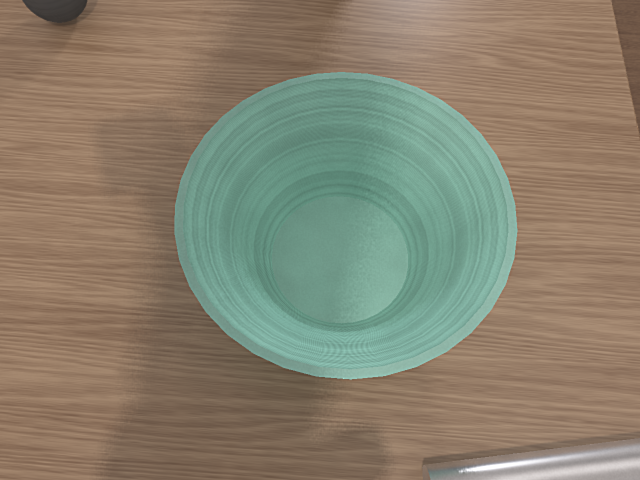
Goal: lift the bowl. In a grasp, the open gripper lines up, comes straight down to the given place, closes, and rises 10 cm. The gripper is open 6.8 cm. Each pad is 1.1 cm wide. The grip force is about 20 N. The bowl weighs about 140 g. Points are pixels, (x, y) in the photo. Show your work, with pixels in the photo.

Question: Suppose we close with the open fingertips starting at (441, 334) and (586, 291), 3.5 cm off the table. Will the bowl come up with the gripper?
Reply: Way in: a finger hits the bowl at (460, 331).
Answer: No
